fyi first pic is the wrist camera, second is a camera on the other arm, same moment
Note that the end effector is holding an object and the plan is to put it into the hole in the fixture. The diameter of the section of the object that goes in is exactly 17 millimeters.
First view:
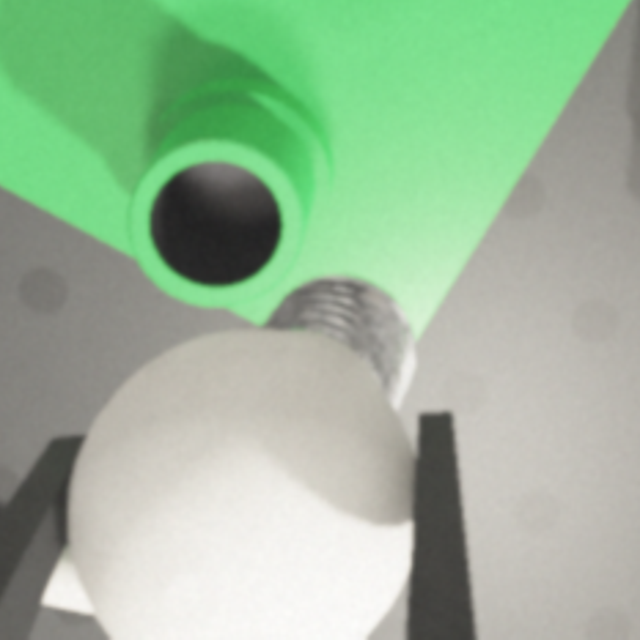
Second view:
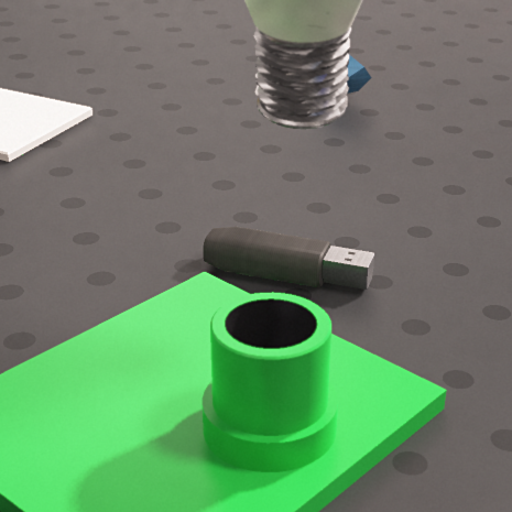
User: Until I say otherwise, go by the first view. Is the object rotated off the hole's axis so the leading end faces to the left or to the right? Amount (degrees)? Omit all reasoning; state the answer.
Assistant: Right, 9 deg

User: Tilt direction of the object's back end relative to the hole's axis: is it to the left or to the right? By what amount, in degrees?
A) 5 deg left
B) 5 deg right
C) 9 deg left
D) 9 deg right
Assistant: C

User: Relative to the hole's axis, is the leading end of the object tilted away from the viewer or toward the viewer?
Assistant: Toward
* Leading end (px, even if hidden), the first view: [343, 342]
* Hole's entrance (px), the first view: [215, 224]
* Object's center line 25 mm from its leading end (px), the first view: [281, 447]
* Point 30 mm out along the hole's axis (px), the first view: [178, 310]
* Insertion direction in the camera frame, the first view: [-0.05, -0.18, 0.98]
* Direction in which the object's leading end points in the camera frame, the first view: [0.12, -0.19, 0.97]
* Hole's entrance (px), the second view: [271, 322]
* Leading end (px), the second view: [301, 106]
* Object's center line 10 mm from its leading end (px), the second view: [302, 56]
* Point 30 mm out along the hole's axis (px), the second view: [272, 175]
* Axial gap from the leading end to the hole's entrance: 35.7 mm
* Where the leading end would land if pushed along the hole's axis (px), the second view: [297, 275]
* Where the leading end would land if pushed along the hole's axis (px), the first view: [360, 235]
